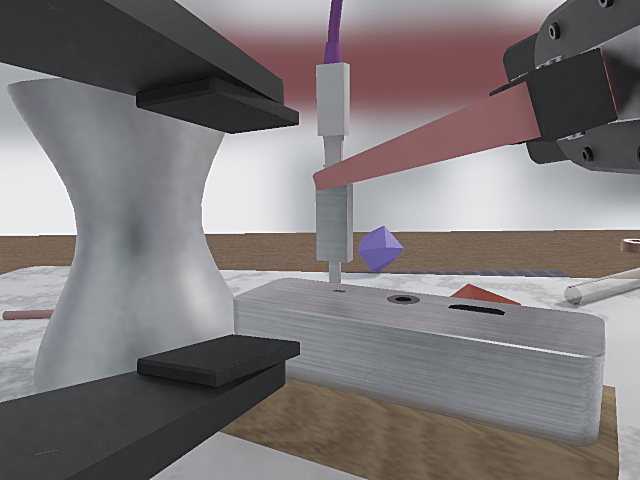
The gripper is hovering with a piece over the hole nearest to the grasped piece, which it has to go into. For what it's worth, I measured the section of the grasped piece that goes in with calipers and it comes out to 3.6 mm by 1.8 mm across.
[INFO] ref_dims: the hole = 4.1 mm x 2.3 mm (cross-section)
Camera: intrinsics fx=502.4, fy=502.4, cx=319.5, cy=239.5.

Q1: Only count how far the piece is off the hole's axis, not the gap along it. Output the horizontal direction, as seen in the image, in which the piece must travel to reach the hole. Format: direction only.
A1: right
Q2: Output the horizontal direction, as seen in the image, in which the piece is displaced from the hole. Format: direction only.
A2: left
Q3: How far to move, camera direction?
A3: 2.8 mm away from the camera.
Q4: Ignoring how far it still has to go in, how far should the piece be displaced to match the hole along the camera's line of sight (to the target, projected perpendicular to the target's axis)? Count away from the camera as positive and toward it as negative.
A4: +2.8 mm
